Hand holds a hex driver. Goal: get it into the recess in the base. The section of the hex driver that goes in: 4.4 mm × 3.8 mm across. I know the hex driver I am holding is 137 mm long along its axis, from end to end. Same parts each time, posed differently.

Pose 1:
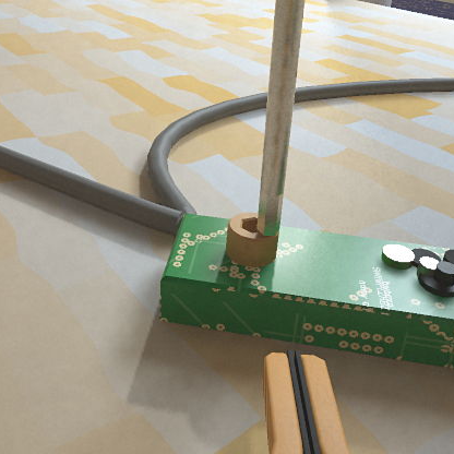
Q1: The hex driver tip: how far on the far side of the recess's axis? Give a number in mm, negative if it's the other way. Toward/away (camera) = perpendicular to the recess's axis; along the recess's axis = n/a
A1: -1.7
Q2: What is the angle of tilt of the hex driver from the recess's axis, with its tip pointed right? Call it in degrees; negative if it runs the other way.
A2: +1.0
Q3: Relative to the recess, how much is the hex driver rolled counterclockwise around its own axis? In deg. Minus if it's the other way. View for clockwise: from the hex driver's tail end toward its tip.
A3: -20.1
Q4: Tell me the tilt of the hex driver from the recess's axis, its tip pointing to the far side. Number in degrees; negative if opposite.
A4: +8.7
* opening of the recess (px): (253, 225)
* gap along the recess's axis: 0.4 mm

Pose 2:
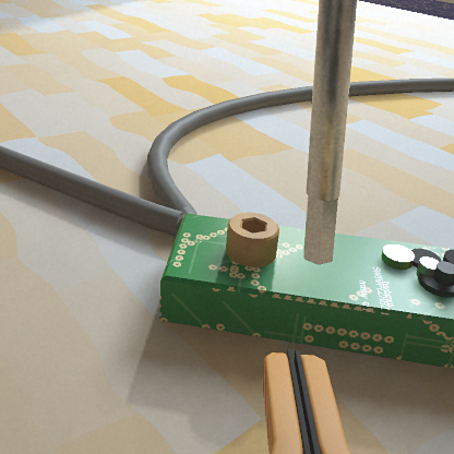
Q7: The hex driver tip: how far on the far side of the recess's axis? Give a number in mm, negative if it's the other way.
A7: -27.6
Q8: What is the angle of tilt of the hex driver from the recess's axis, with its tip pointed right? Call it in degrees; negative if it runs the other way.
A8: +3.7
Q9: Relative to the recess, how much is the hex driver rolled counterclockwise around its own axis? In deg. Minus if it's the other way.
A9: 0.0
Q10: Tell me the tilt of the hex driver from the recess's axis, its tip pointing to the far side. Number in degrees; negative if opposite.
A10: -2.1
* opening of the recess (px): (253, 225)
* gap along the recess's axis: 13.7 mm

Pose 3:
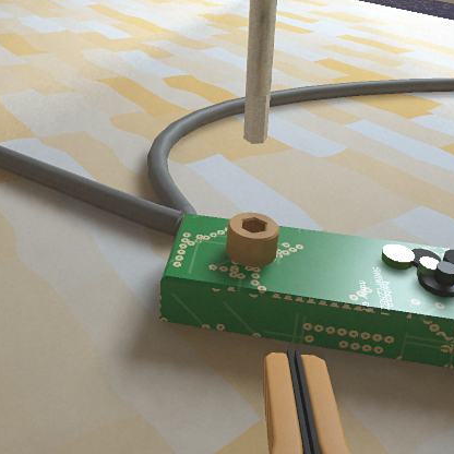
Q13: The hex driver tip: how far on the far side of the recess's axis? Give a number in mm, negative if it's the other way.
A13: -0.3
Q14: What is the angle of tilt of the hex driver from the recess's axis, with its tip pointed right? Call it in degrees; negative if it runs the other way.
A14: +1.9
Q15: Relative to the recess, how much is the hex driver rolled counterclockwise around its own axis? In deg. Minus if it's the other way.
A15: -15.2
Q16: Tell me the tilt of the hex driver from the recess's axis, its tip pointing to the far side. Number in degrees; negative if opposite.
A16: +8.4
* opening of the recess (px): (253, 225)
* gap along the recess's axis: 18.6 mm

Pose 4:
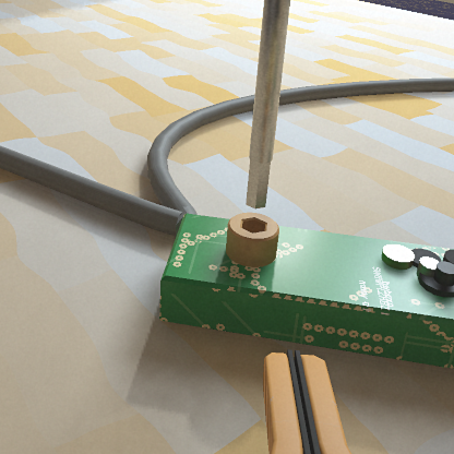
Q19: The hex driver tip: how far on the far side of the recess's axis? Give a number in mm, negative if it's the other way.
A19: 0.0
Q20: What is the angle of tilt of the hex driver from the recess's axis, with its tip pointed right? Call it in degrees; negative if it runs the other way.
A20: 0.0
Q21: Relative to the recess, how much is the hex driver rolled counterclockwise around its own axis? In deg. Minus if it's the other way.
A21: 0.0
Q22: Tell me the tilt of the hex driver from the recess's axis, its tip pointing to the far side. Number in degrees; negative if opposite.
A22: 0.0
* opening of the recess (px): (253, 225)
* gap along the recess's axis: 4.8 mm

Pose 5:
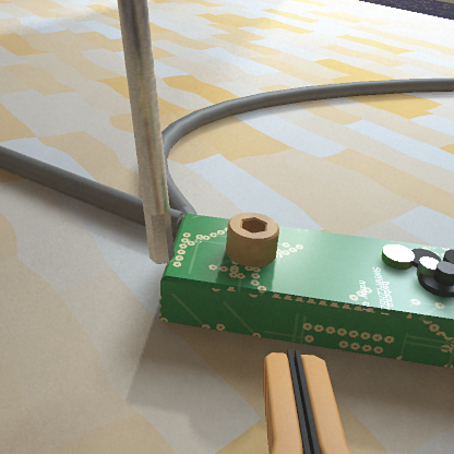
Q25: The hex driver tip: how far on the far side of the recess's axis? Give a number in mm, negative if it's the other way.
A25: -13.8
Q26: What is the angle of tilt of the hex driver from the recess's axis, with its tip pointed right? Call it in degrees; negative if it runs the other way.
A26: +7.2
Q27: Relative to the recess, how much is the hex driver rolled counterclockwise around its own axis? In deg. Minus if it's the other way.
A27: -13.3
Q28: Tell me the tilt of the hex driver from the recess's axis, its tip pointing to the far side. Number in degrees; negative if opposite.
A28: -0.5
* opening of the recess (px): (253, 225)
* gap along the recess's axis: 0.4 mm

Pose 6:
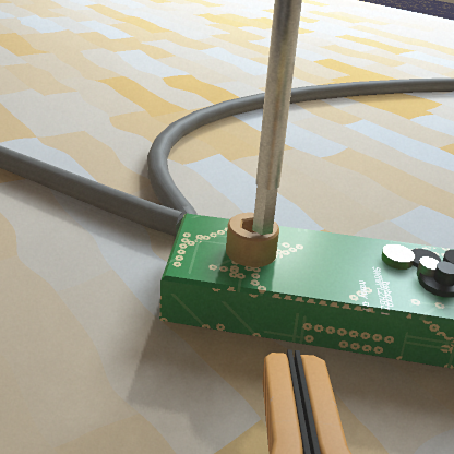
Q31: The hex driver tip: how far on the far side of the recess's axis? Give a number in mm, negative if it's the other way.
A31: -3.0
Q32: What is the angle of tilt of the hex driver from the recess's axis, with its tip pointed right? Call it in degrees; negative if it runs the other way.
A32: 0.0
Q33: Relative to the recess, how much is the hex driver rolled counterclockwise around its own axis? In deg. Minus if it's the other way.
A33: -0.1
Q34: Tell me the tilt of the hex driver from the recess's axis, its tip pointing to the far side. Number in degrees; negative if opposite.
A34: 0.0
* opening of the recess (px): (253, 225)
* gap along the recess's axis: 1.1 mm

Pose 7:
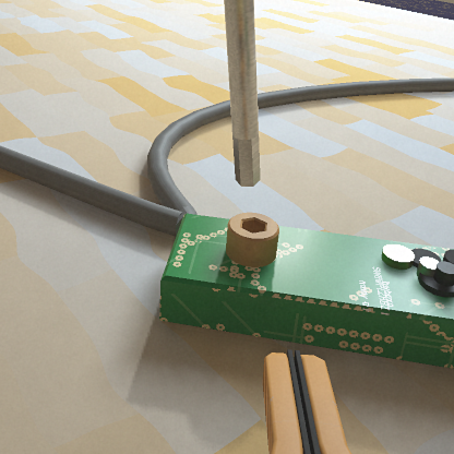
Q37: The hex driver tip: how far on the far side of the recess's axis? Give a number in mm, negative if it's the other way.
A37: -7.6
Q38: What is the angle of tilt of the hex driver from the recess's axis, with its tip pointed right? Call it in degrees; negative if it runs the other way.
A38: +6.6
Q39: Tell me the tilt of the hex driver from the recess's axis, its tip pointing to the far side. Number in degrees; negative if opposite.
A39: +9.3
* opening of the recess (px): (253, 225)
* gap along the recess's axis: 13.6 mm

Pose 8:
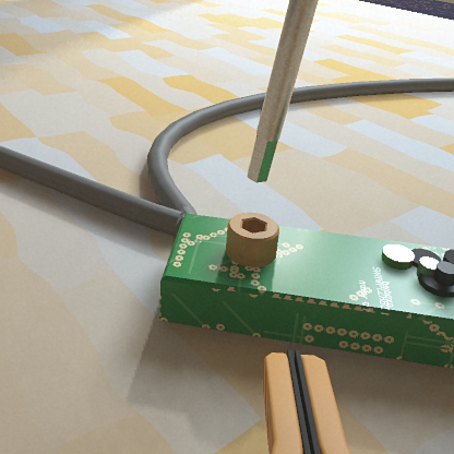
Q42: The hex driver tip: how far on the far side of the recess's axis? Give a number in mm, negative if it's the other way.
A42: +1.1
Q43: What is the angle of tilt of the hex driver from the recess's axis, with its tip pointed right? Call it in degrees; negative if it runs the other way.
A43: -7.2
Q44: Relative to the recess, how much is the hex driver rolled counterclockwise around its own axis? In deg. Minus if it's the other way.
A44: +2.0
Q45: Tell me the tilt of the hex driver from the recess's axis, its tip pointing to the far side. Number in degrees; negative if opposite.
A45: +9.5
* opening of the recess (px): (253, 225)
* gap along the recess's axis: 10.1 mm
